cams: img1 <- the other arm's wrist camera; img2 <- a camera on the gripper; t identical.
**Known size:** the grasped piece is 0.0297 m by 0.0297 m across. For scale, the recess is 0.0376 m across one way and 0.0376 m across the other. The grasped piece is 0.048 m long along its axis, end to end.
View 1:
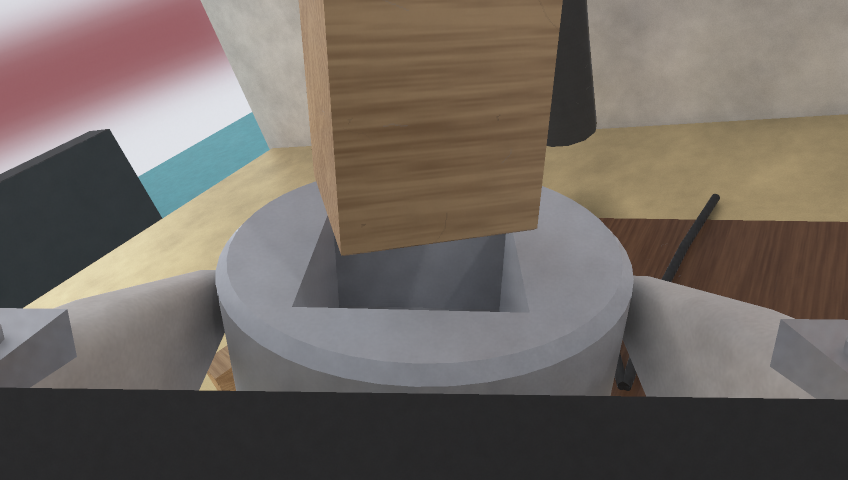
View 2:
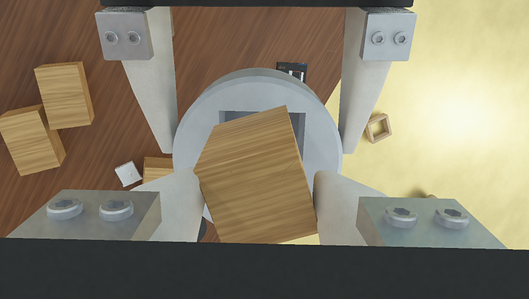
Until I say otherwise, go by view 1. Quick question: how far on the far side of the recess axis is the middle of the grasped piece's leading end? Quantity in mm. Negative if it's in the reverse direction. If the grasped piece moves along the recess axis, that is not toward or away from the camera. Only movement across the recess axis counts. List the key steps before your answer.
View 1: tip at (415, 201), recess at (415, 250)
View 2: tip at (260, 148), recess at (261, 152)
Let g be the gap along the axis, d the offset away from view 1's camera, and s the offset to the right in view 1
s ≈ 0.0 mm
In view 1 it looks 8.1 mm out along the axis: 0.87 g + 0.5 d = 8.1
In view 2 it looks -1.7 mm out along the axis: 0.34 g + 0.94 d + 0.04 s = -1.7
Solving: g = 13.1 mm, d = -6.5 mm
Answer: -6.5

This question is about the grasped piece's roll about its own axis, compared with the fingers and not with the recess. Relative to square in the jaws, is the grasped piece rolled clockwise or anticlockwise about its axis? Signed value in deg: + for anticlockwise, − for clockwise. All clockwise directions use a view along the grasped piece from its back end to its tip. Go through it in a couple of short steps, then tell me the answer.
Across its tip, its midline runs from (326, 212) to (498, 191)
Square in the fingers, that would run from (326, 199) to (505, 203)
So it's rolled about 18° anticlockwise
Answer: +18

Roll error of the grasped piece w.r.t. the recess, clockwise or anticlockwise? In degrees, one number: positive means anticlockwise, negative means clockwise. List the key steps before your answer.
Across its tip, its midline runs from (326, 212) to (498, 191)
Matched to the recess, that would run from (326, 199) to (505, 203)
So it's rolled about 18° anticlockwise
Answer: +18

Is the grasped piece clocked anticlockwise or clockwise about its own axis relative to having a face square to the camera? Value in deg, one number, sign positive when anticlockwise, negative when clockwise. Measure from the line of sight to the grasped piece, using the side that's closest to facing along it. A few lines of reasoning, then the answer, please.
Across its tip, its midline runs from (326, 212) to (498, 191)
Square to the camera, that would run from (325, 201) to (505, 201)
So it's rolled about 16° anticlockwise
Answer: +16
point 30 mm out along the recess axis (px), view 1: (415, 89)
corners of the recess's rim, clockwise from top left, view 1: (331, 204), (507, 208), (529, 312), (291, 306)
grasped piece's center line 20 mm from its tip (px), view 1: (415, 79)
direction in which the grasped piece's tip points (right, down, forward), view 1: [-0.01, 0.88, 0.48]
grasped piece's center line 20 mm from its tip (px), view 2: (260, 166)
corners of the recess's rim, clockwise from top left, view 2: (218, 110), (305, 112), (300, 191), (219, 189)
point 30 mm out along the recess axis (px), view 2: (260, 179)
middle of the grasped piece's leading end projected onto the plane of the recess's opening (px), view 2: (260, 138)
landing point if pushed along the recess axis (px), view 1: (415, 268)

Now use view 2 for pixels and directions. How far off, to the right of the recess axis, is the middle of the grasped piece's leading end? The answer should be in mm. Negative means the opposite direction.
-0.3

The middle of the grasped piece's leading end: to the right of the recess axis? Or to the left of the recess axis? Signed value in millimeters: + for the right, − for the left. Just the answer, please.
-0.3
